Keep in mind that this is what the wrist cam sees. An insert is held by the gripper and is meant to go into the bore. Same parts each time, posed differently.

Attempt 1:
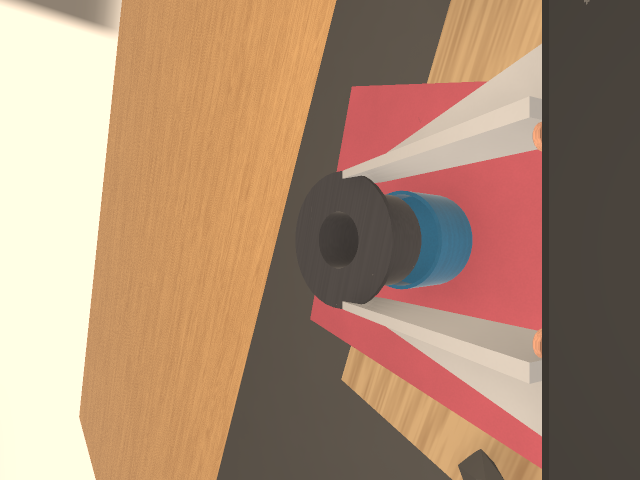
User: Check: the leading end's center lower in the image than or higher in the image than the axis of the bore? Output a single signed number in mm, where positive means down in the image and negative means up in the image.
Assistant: 0
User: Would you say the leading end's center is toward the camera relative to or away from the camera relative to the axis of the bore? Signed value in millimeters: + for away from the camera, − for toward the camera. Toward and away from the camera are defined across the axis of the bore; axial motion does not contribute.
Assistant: 0

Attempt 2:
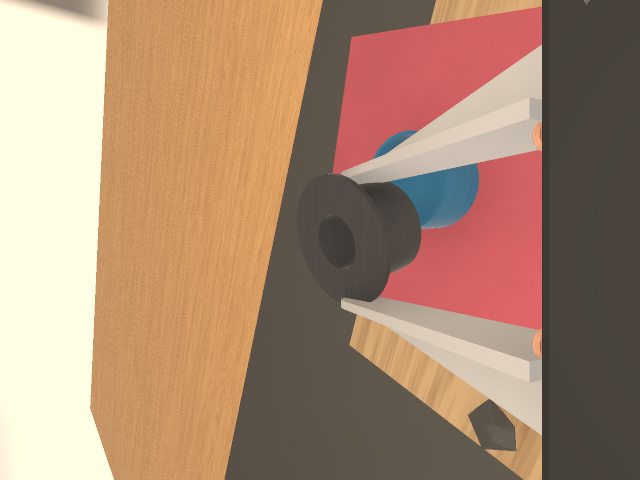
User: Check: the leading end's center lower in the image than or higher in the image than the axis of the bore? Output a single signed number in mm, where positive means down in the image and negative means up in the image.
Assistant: 19

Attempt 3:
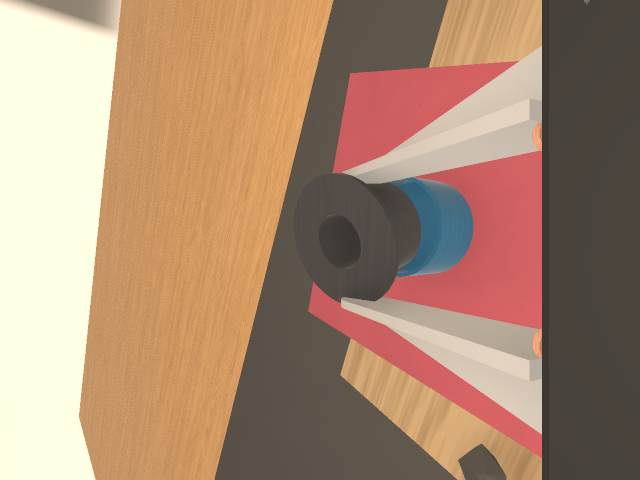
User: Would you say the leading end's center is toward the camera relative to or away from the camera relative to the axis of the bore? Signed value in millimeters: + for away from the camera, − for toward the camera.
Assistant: 3

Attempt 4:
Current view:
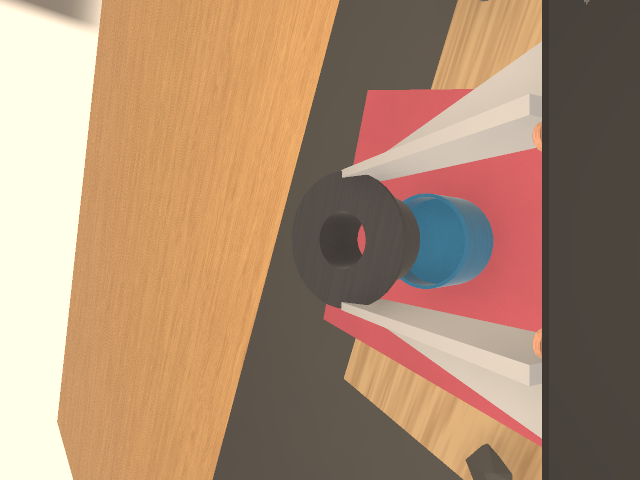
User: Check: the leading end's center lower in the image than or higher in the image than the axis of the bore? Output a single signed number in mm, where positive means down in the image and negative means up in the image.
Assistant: -1
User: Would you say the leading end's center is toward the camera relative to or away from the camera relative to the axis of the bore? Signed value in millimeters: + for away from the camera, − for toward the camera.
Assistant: 7

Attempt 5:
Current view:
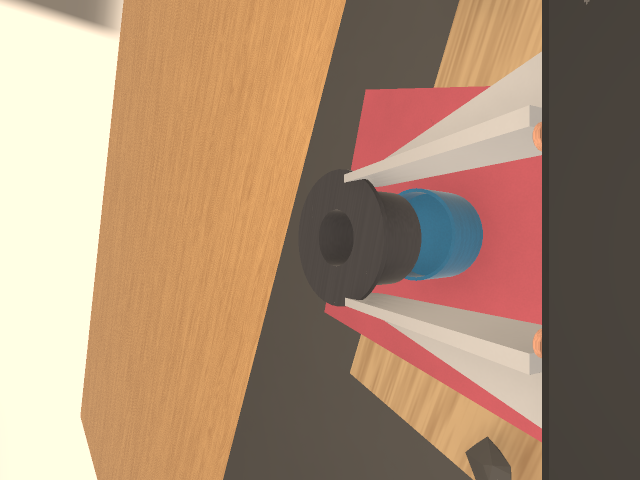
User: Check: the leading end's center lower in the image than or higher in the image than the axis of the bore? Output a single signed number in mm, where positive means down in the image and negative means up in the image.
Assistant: 2
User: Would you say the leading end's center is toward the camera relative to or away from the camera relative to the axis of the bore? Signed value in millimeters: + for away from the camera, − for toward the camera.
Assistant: -4

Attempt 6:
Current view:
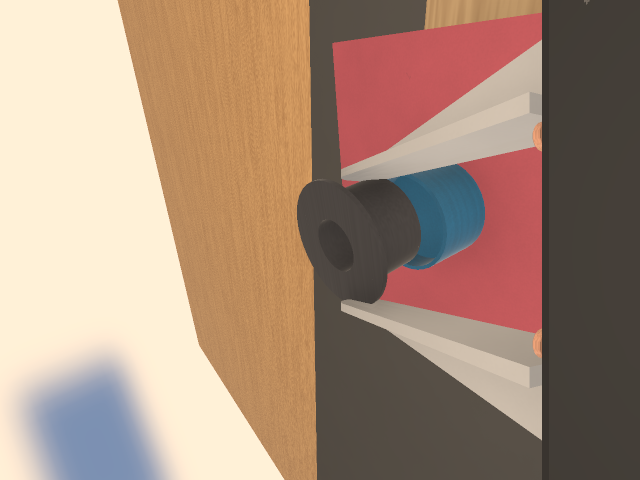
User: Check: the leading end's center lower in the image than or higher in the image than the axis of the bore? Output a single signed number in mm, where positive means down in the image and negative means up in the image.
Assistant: -3

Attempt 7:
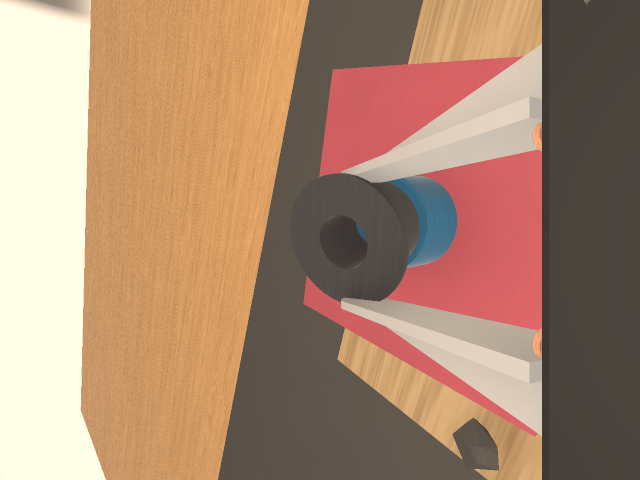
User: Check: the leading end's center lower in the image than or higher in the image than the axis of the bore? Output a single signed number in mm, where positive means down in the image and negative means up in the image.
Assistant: 0
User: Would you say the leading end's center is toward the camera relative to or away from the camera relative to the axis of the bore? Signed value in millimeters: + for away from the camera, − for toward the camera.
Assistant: -3

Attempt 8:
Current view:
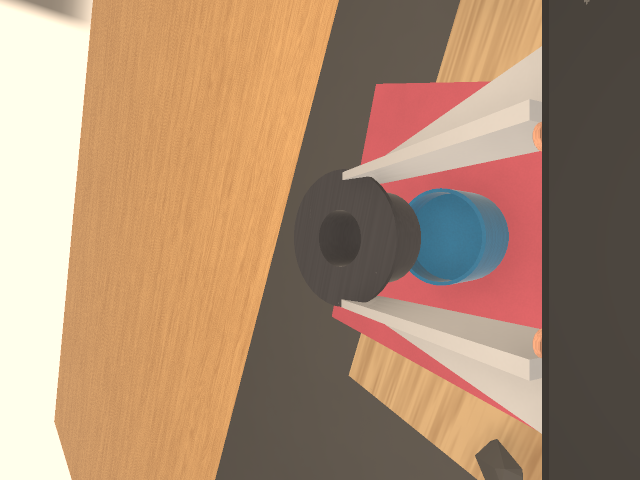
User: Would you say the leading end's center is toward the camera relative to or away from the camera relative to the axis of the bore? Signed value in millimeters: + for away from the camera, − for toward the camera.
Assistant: 12
